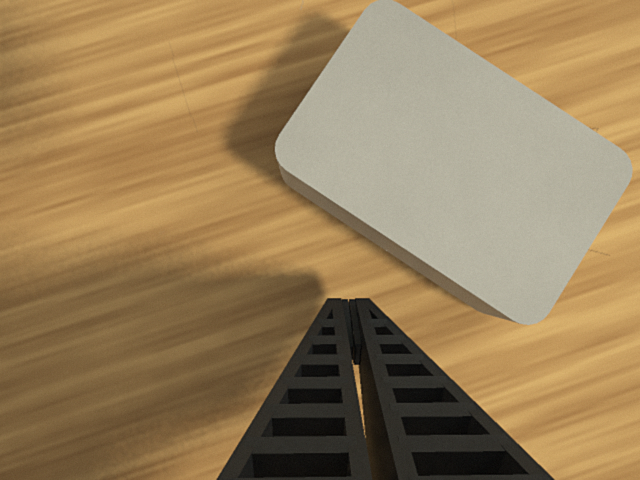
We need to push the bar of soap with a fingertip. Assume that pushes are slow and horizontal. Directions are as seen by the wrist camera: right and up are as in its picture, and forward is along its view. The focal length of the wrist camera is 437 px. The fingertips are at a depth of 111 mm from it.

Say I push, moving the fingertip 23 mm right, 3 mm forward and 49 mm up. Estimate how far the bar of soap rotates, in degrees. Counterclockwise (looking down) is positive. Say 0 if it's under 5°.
-20

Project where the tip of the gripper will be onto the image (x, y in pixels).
[433, 118]

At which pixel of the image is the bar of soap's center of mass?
[441, 169]
